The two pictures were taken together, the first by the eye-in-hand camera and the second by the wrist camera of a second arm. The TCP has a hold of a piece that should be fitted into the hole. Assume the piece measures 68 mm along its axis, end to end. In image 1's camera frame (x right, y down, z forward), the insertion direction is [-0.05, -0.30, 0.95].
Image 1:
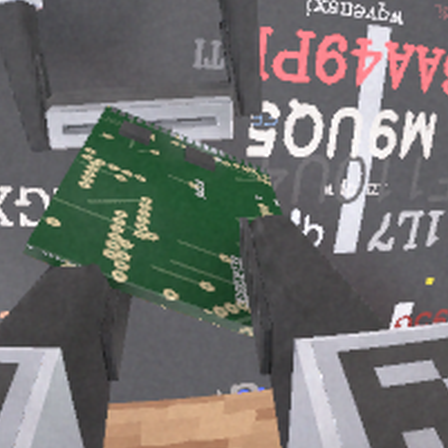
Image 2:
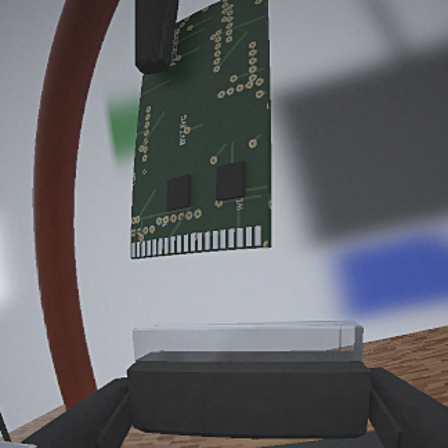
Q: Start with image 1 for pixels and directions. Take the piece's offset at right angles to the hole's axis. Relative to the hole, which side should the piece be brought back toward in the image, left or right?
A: Left
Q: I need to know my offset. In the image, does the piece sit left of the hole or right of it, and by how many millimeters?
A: Right of it, 11.7 mm
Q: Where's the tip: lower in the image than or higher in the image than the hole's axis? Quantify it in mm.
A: higher, 0.3 mm
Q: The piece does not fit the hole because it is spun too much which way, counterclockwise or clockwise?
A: clockwise
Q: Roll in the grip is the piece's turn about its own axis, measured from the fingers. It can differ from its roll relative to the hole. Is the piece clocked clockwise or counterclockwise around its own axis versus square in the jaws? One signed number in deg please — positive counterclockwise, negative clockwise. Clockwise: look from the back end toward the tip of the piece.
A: -26
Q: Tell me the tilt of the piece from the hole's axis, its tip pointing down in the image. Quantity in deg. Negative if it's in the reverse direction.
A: -1
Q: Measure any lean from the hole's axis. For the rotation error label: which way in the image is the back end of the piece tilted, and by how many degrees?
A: Left, 2°
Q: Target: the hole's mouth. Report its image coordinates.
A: (138, 125)
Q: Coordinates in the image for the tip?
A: (186, 140)
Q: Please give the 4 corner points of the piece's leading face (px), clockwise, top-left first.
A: (107, 104), (265, 168), (262, 174), (105, 111)
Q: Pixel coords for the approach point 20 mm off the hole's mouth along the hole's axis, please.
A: (133, 148)
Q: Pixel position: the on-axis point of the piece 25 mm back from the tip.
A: (185, 179)
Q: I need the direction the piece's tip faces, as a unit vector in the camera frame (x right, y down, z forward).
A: [-0.02, -0.32, 0.95]
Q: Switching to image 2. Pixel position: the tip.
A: (189, 253)
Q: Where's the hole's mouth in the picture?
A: (245, 323)
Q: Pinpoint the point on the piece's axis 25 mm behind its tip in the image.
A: (192, 144)
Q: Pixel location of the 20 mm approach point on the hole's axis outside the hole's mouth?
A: (243, 228)
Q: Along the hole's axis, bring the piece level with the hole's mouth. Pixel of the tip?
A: (192, 324)
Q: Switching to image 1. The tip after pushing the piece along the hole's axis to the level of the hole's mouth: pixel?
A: (185, 123)
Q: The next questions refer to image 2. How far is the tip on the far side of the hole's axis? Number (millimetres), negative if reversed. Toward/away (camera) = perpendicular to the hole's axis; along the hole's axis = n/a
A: 2.7
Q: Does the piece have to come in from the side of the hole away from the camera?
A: Yes
